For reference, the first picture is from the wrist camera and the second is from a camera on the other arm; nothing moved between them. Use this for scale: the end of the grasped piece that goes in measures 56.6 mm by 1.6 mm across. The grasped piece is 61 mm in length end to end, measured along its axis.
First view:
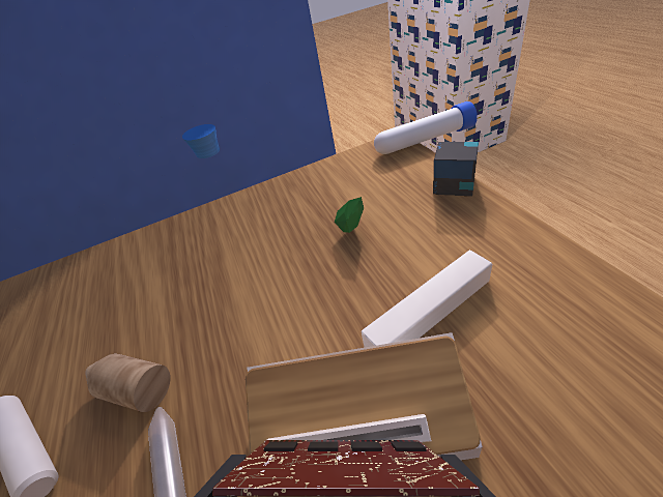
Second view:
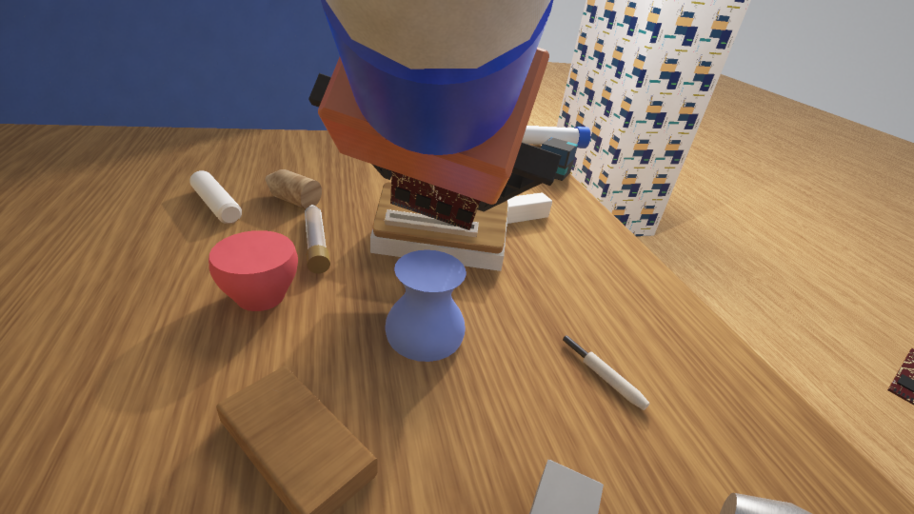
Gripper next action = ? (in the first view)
Tilt the grasped piece's back end 6° to the left, pivoting on its leading end. Roll it 9° anticlockwise, as seen from its back end. Shift the grasped piece 1 mm to the right. Then slide it straight in.
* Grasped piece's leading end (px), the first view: [342, 442]
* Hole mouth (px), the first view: [345, 441]
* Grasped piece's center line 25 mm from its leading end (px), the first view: [343, 456]
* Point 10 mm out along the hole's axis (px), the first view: [343, 446]
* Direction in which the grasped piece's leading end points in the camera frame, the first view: [0.00, 0.35, 0.94]
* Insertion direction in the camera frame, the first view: [0.11, 0.33, 0.94]
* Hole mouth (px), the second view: [431, 220]
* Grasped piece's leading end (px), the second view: [430, 216]
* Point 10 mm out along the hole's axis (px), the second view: [431, 212]
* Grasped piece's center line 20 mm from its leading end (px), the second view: [433, 199]
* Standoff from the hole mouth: 4 mm
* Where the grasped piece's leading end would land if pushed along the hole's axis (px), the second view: [430, 219]
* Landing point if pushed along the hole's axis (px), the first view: [343, 440]

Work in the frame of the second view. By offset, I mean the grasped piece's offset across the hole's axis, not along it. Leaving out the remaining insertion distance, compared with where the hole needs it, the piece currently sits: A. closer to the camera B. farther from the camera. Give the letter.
B

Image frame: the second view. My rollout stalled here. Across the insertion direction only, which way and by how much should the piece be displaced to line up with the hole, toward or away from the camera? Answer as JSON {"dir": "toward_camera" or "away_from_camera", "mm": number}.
{"dir": "toward_camera", "mm": 1}
